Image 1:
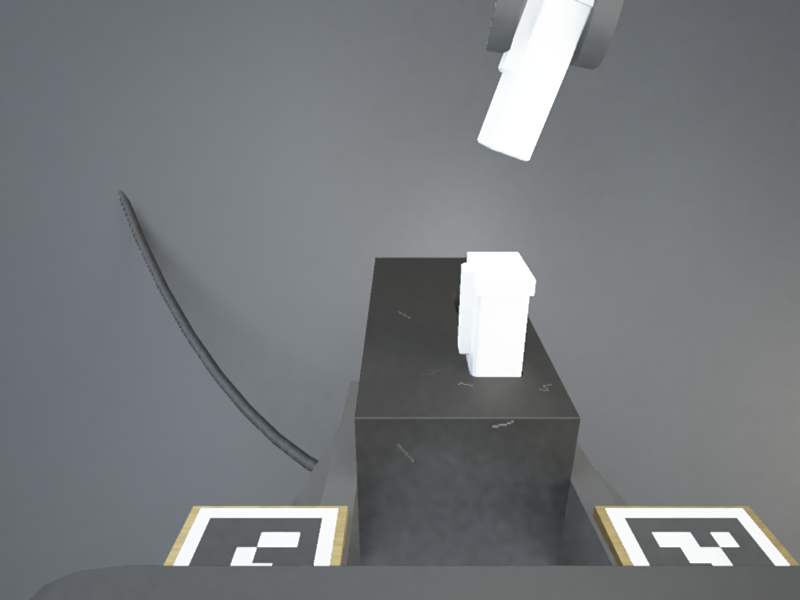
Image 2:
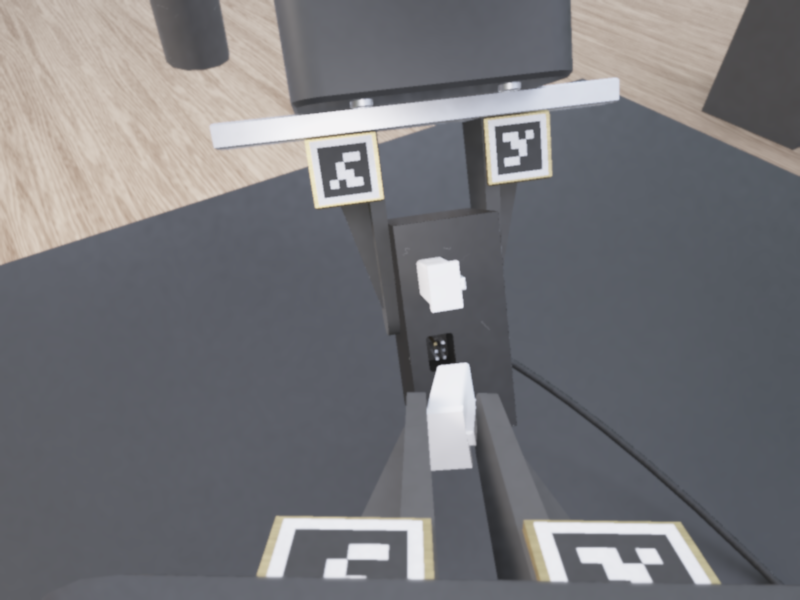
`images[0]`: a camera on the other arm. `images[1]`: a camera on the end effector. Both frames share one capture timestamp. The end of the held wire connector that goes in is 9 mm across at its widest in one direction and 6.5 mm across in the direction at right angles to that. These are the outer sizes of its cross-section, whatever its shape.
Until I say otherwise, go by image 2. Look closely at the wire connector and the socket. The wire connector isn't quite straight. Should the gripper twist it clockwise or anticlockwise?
clockwise

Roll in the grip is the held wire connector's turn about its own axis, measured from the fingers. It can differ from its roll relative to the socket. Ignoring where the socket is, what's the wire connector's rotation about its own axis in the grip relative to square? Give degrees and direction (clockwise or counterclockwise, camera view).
11° counterclockwise

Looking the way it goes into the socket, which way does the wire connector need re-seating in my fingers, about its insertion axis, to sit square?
Clockwise

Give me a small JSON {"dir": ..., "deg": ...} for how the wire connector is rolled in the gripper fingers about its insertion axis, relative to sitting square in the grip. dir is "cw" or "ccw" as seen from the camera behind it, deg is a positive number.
{"dir": "ccw", "deg": 11}

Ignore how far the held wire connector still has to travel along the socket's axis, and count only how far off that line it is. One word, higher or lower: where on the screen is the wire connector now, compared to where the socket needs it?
higher

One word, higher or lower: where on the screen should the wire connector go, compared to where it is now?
lower

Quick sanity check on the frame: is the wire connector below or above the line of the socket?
Above

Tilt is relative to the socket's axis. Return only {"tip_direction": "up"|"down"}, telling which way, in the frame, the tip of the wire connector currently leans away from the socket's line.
{"tip_direction": "up"}

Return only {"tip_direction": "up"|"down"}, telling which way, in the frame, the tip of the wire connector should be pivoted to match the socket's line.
{"tip_direction": "down"}

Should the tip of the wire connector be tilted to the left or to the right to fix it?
The tip should be tilted to the left.

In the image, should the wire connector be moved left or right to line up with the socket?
Right

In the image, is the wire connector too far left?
Yes
